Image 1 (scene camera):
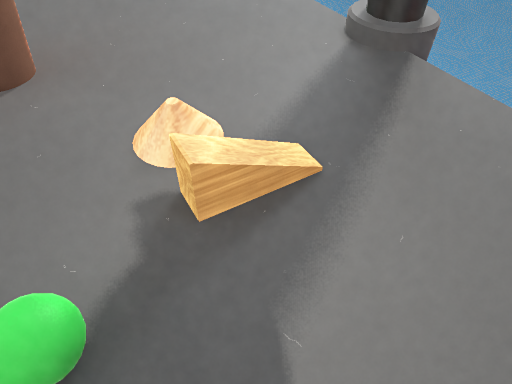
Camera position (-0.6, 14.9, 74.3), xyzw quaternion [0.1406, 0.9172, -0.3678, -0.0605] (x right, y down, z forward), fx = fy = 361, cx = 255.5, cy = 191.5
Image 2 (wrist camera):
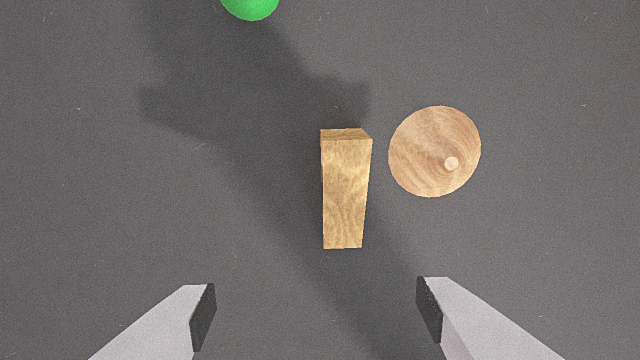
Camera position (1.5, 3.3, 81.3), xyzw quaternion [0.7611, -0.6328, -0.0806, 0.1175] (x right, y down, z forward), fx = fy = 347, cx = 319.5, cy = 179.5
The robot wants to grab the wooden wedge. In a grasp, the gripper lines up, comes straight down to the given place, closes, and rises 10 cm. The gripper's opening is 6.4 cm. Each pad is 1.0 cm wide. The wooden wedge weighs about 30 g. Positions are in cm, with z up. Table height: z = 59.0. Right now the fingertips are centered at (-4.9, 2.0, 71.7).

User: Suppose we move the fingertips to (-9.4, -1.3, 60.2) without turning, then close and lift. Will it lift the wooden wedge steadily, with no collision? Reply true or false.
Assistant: false
